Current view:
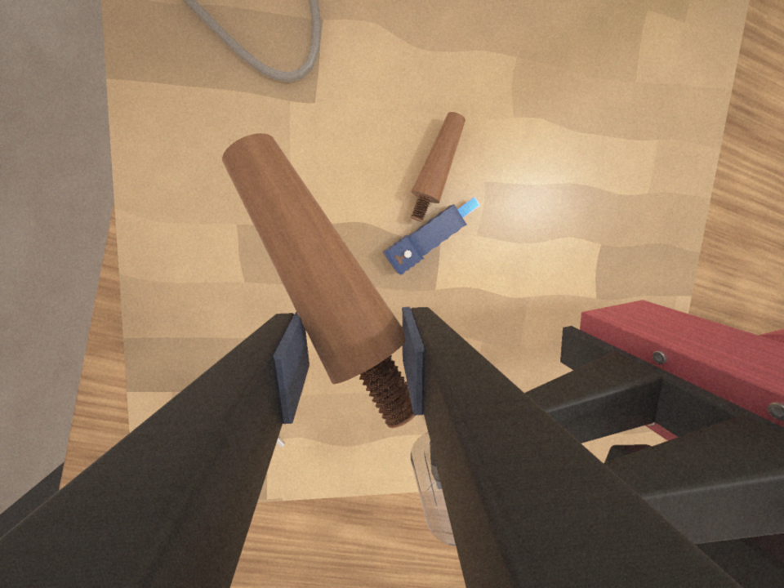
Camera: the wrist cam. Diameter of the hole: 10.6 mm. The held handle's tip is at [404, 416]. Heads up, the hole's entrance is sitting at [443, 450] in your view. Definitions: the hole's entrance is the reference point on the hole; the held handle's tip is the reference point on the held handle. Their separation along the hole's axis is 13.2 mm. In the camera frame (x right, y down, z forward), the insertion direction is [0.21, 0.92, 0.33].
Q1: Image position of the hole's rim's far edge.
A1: [439, 436]

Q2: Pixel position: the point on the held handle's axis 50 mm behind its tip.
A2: [302, 242]

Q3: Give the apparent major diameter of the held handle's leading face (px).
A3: 39 px

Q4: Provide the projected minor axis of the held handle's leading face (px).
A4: 14 px

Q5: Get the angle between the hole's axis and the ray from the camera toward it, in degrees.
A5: 45°

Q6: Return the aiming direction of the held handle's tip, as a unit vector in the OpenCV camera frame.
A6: [0.50, 0.87, 0.04]

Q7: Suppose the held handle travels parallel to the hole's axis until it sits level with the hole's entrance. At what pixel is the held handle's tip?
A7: [414, 456]

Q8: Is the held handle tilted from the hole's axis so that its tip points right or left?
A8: right

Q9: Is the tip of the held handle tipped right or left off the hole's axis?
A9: right

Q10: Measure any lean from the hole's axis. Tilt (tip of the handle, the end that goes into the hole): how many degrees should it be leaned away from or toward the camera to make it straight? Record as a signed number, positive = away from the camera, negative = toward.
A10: 17°

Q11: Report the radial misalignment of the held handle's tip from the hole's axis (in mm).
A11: 7.9 mm
